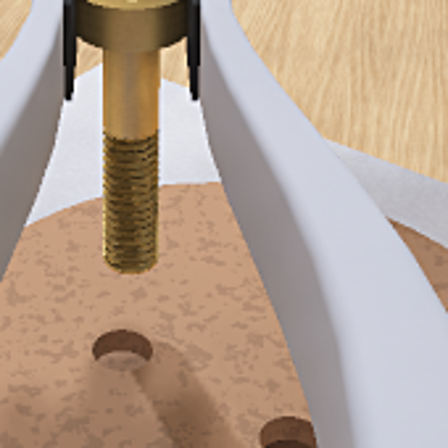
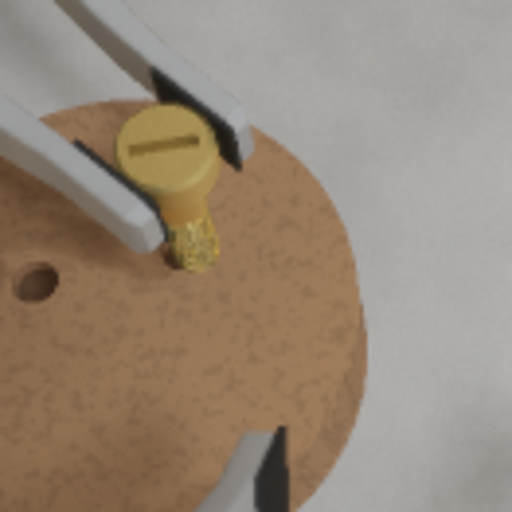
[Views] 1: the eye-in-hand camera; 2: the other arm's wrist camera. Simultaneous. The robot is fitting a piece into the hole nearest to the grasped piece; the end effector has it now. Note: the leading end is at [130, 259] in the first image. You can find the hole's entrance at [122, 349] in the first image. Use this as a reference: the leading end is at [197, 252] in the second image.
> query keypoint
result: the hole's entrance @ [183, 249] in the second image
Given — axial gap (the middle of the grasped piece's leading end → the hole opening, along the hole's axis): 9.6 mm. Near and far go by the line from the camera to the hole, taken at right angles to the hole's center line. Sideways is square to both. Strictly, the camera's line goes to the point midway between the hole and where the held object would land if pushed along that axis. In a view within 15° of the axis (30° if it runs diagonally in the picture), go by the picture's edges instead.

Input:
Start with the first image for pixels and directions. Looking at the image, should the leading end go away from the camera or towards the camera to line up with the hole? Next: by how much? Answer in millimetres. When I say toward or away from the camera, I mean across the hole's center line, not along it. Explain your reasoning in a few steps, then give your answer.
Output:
The first image: leading end at [130, 259], hole at [122, 349]
The second image: leading end at [197, 252], hole at [183, 249]
Let g be the gap along the axis, d the offset away from the first image's camera, and s the offset to the right in the first image
s ≈ 0.9 mm
In the first image it looks 11.5 mm out along the axis: 0.78 g + 0.63 d = 11.5
In the second image it looks -1.4 mm out along the axis: 0.45 g - 0.81 d - 0.38 s = -1.4
Solving: g = 9.4 mm, d = 6.6 mm
So: 6.6 mm towards
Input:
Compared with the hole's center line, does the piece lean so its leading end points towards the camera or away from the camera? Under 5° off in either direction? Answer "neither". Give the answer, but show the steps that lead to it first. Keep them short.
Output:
Leading end at [130, 259]
30 mm back along its center line: [131, 58]
If it were straight, that would be at [134, 63]
The difference has a component of 5.0 px away from the camera
At about 3.46 px/mm, that's 5.0 / 3.46 = 1.4 mm
Its top leans asin(1.4 / 30) = 3° that way, so its leading end points towards the camera
So: neither
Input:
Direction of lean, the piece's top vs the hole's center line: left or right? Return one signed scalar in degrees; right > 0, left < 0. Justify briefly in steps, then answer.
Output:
Leading end at [130, 259]
30 mm back along its center line: [131, 58]
If it were straight, that would be at [134, 63]
The difference has a component of 2.7 px left
At about 7.46 px/mm, that's 2.7 / 7.46 = 0.4 mm
Its top leans asin(0.4 / 30) = 1° that way, so its leading end points right
So: -1
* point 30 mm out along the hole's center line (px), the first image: [125, 153]
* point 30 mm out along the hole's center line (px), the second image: [151, 174]
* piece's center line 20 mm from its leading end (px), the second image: [182, 204]
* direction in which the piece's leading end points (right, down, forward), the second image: [-0.08, 0.40, 0.91]
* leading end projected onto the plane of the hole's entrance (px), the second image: [206, 274]
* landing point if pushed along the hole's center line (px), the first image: [129, 318]
